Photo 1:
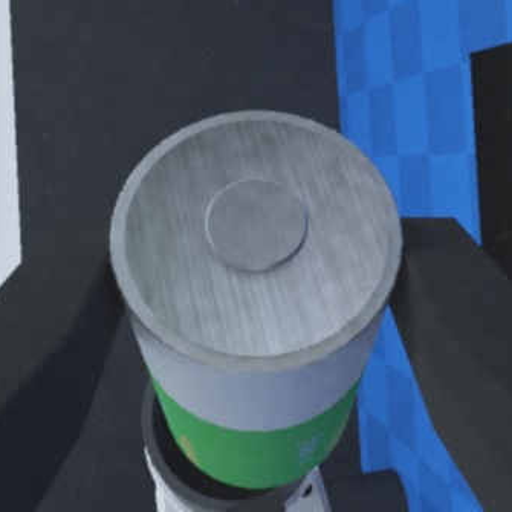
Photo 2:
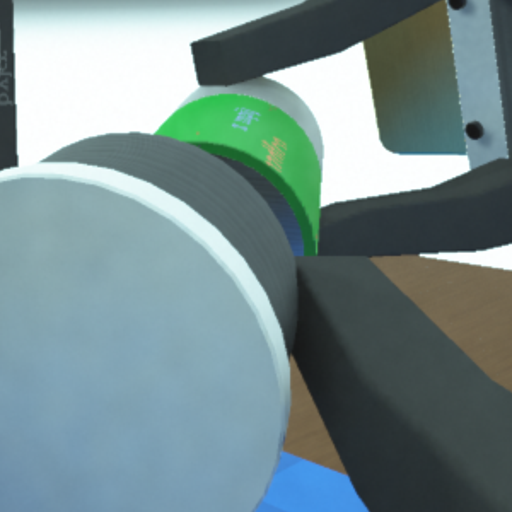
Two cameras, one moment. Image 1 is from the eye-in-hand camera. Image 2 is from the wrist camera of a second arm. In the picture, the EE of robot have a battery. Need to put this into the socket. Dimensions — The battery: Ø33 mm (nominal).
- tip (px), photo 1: (257, 387)
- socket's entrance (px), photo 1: (234, 410)
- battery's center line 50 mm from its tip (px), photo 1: (257, 268)
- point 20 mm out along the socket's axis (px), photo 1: (233, 388)
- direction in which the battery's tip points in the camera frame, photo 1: [-0.02, 0.57, 0.82]
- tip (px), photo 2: (199, 251)
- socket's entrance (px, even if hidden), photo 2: (137, 287)
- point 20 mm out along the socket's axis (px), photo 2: (179, 233)
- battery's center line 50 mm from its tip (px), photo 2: (237, 164)
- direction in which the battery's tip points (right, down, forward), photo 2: [-0.26, 0.25, -0.93]
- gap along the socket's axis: 24.5 mm
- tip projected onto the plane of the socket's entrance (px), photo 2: (153, 321)
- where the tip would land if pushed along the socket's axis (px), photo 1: (255, 415)

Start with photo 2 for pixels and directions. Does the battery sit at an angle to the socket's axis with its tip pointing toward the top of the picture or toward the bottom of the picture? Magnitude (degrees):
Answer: 0°

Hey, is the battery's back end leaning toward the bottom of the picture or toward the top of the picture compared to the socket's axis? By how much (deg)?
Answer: 0°

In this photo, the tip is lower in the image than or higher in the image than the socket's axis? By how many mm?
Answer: lower, 4.0 mm

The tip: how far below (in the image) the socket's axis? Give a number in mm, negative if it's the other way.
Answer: +4.0

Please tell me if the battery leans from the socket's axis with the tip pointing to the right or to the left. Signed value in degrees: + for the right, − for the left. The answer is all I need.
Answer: +4

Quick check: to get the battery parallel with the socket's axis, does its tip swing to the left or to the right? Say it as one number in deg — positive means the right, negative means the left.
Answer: -4

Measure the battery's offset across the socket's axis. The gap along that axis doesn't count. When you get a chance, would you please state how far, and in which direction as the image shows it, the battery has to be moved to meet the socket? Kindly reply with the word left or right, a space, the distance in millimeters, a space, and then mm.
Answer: left 1.9 mm

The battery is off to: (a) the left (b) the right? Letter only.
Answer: b

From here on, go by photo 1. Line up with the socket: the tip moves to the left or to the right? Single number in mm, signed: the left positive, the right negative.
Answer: +4.4

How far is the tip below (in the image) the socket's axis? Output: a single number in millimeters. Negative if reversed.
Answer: +0.9

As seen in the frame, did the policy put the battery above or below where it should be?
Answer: Below
